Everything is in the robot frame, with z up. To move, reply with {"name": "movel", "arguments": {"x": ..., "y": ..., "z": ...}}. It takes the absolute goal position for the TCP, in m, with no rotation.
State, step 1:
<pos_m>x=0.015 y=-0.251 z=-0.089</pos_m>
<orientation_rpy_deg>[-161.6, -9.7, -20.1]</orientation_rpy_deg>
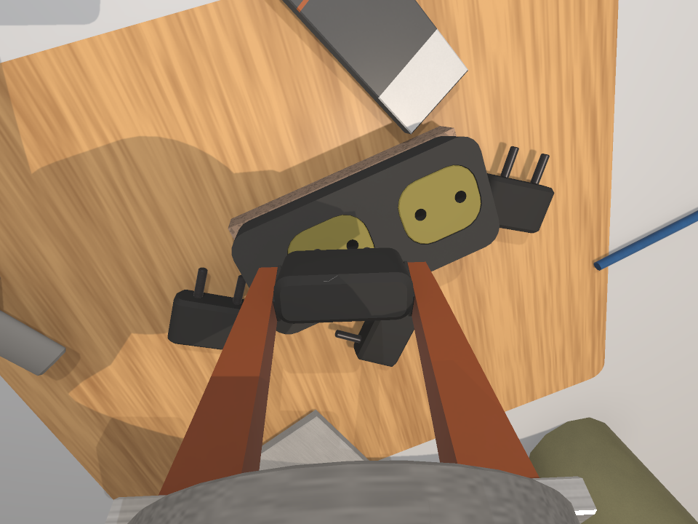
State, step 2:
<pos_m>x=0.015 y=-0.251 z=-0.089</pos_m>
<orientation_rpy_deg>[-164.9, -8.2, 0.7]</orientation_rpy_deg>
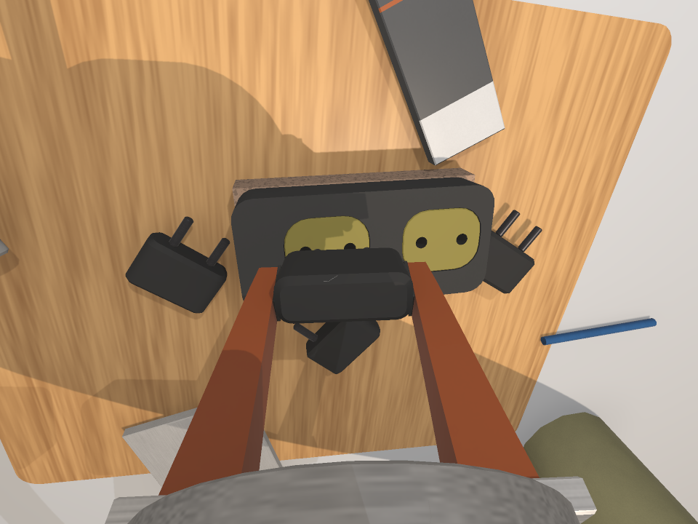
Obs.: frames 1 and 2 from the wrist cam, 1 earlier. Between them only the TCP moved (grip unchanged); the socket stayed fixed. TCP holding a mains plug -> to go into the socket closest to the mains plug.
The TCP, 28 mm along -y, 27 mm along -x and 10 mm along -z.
{"name": "movel", "arguments": {"x": -0.012, "y": -0.279, "z": -0.099}}
